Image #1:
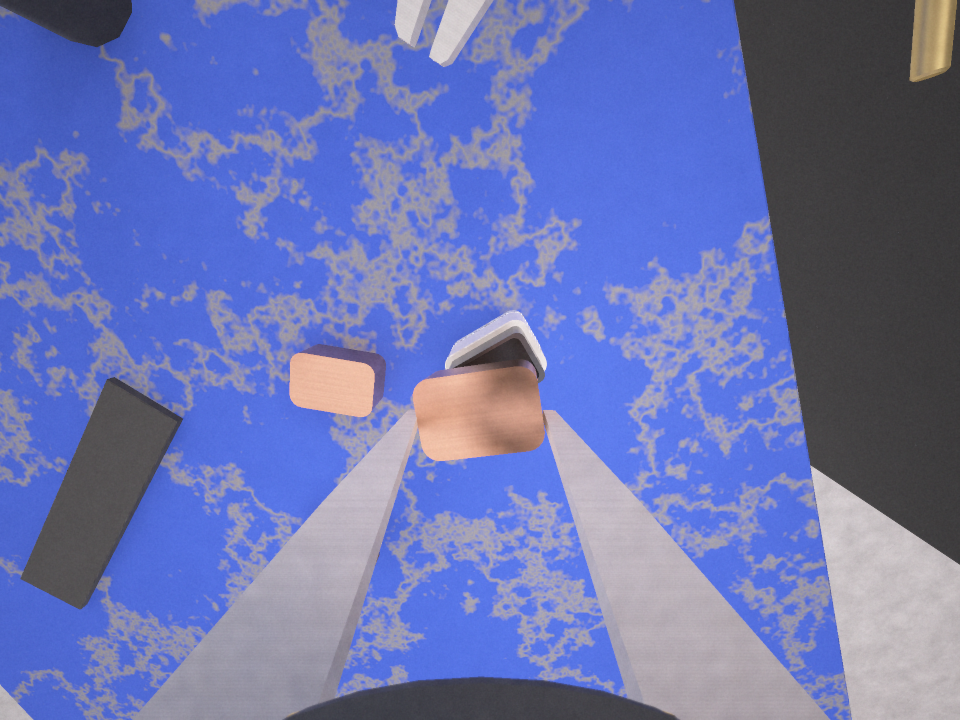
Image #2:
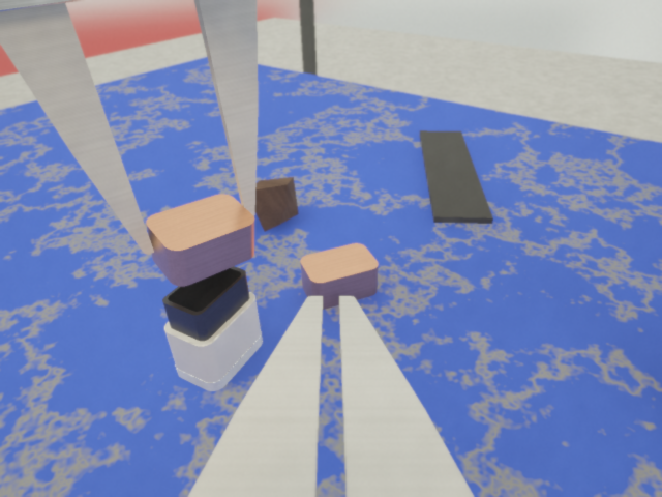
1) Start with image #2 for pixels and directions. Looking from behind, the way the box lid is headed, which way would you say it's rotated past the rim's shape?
Clockwise.

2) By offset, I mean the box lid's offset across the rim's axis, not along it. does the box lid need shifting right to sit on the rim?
no

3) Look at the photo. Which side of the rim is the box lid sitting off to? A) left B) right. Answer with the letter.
B

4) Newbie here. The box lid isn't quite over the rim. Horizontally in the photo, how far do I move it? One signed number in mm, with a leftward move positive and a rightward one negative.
+2.8 mm

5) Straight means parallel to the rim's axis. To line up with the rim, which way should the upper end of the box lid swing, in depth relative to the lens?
Away from the lens

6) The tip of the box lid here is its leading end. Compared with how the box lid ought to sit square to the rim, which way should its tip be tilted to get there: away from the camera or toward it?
Toward it

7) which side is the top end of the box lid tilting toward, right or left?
right

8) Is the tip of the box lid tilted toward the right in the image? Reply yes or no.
no

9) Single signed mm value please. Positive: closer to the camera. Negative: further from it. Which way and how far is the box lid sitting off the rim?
-7.7

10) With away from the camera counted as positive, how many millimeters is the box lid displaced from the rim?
7.7 mm

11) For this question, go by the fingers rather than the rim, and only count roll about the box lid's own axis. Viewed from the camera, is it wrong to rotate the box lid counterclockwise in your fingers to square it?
Yes

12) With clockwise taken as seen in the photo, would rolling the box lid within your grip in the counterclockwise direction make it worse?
Yes

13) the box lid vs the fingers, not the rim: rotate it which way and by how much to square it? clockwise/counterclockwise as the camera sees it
clockwise, 9°
